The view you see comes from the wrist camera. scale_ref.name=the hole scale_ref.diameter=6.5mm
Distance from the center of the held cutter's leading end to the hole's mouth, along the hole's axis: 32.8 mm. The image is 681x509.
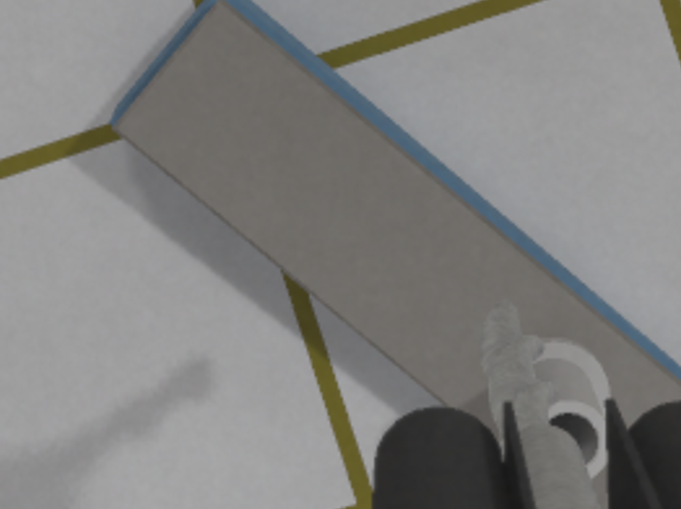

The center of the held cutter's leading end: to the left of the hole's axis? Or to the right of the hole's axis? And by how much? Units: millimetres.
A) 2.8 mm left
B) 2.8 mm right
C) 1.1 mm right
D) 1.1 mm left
A
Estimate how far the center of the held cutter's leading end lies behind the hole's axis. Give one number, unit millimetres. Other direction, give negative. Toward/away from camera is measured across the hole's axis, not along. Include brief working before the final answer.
Leading end at (506, 329), hole at (568, 442)
Gap along the axis ≈ 32.8 mm
Pushed straight in, it lands at (488, 256)
Its miss has a component of 200.8 px toward the viewer
Scale that way ≈ 8.84 px/mm
Offset = 200.8 / 8.84 = 22.7 mm
So: -22.7
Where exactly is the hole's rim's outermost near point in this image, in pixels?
(560, 414)
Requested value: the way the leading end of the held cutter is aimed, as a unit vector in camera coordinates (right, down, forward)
[0.06, -0.07, 1.00]
